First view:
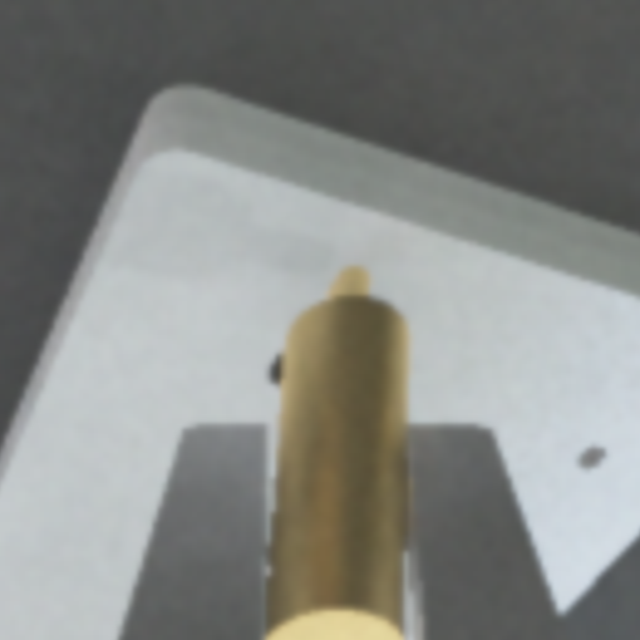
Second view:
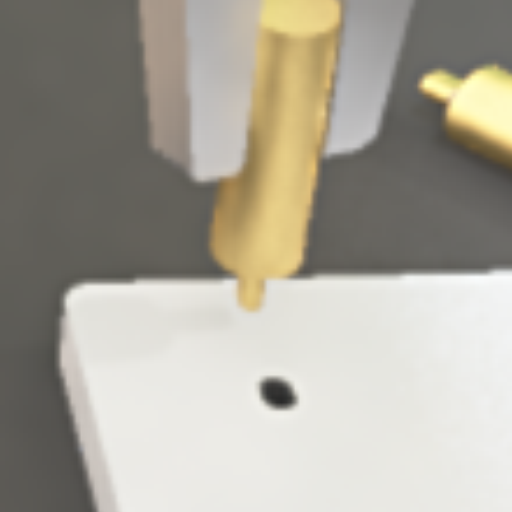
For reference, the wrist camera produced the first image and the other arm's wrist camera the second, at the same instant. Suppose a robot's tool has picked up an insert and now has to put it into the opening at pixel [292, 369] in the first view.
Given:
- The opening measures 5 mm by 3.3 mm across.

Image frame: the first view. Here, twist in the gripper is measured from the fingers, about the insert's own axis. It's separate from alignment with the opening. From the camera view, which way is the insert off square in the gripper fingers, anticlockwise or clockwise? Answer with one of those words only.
clockwise
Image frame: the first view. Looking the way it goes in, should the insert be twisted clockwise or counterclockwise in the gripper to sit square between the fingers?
It should be twisted counterclockwise in the gripper.
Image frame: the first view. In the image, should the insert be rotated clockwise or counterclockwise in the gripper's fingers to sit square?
counterclockwise
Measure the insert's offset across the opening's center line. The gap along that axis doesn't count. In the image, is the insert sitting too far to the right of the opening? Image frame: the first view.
Yes
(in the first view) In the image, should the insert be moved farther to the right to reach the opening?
No
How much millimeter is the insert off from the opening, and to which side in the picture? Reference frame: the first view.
4 mm to the right
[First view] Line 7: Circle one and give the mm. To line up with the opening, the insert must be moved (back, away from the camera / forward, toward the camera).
Back, away from the camera, 13 mm
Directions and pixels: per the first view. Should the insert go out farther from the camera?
Yes
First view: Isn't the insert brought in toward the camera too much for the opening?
Yes
